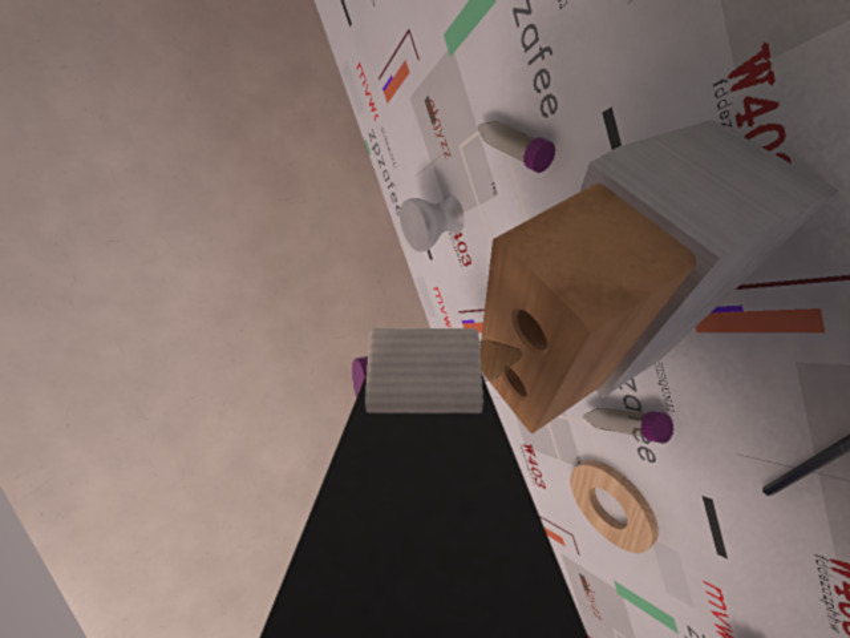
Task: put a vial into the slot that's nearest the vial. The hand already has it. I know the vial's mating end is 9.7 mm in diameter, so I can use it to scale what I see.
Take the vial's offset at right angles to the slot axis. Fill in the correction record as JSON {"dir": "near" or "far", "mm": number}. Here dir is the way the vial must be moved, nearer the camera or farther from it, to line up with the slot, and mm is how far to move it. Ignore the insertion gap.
{"dir": "near", "mm": 1.9}
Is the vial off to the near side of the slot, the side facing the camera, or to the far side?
far
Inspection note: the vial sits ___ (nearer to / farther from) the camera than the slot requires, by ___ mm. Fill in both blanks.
Farther from, 1.9 mm
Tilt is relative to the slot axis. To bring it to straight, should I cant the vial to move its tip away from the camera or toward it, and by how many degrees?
Tip toward the camera, 14°
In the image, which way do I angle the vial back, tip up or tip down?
Tip up
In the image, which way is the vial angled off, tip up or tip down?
Tip down
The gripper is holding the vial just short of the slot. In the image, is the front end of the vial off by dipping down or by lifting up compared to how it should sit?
down
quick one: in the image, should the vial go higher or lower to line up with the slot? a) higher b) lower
a
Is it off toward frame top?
No
